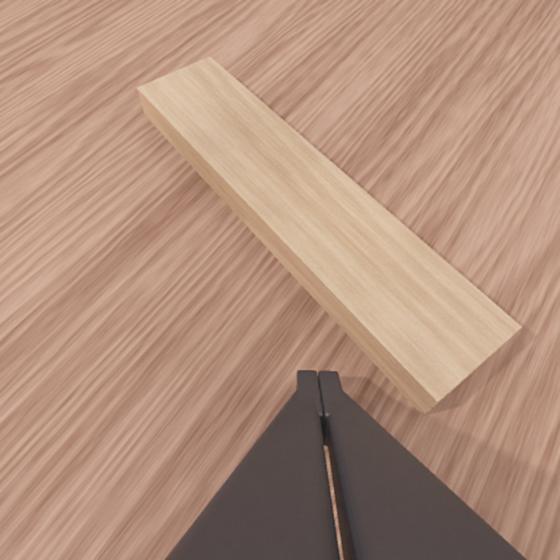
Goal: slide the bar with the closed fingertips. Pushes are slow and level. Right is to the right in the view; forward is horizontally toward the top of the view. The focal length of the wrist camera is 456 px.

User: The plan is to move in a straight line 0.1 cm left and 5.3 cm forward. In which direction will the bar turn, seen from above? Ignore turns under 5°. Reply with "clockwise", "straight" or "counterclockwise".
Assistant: counterclockwise

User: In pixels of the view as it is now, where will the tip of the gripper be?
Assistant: (307, 240)

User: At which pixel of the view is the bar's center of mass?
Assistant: (294, 199)
